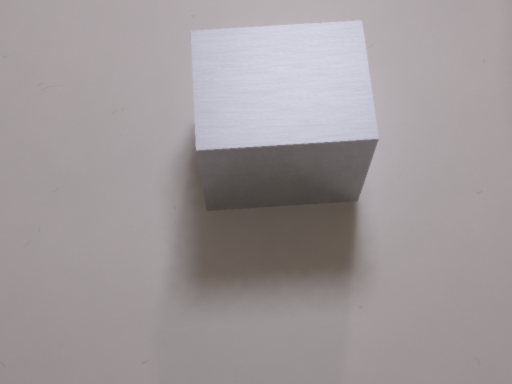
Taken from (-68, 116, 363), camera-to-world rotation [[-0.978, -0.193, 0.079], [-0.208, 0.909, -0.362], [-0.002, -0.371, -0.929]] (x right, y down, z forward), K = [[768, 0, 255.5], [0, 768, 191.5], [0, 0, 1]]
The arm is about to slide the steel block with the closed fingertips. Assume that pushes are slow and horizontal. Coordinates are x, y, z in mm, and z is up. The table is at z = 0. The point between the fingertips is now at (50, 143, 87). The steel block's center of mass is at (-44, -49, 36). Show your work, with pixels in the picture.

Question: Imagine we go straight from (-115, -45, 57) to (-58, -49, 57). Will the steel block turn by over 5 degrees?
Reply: Center of mass: (279, 121)
Path: (437, 136) to (312, 106)
Looking along the push, its line passes 1 mm right of the center of mass.
That leaves almost no lever to turn it.
Answer: No
